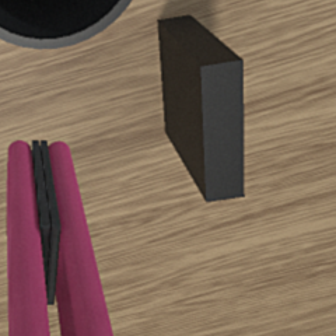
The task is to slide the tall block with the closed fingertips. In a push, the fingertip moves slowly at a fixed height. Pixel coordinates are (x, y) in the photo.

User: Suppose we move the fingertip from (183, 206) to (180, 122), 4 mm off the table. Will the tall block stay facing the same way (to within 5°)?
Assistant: Yes
